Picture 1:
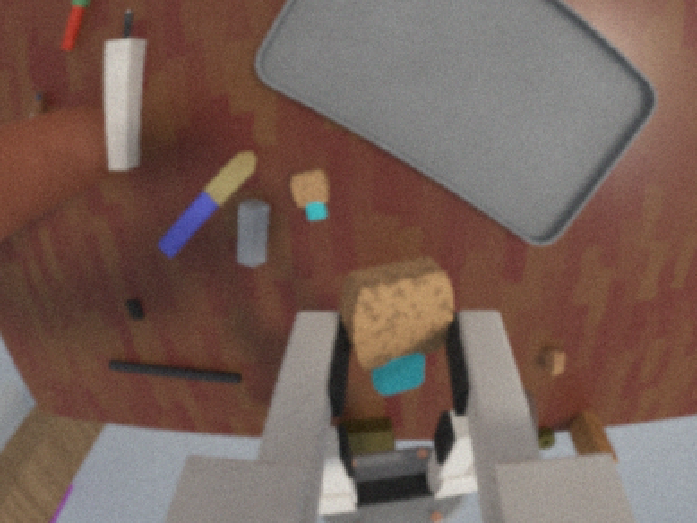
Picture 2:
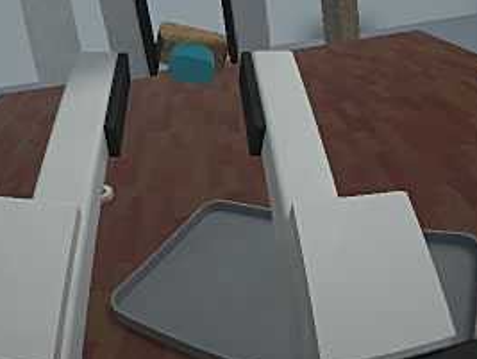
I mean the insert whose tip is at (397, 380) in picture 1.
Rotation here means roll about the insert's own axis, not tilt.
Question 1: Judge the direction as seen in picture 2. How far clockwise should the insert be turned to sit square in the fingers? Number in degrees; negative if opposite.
-21.9
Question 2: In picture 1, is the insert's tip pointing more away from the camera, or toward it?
Away
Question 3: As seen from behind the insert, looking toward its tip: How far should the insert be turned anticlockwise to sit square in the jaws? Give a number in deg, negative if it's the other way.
-21.9
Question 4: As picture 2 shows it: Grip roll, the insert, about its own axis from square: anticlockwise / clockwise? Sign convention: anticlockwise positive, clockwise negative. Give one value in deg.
-21.9
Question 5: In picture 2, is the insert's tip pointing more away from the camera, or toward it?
Toward
